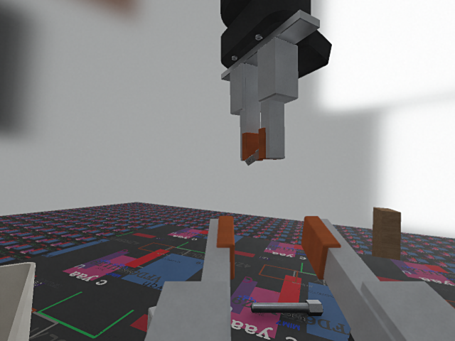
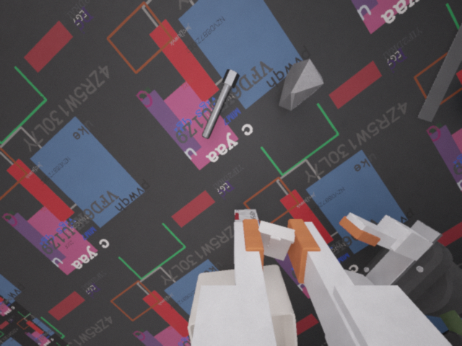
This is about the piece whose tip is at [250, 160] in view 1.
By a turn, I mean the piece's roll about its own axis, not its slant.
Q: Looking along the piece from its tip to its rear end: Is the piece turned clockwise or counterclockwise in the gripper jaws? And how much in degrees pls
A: 18° counterclockwise
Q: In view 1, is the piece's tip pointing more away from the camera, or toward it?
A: toward
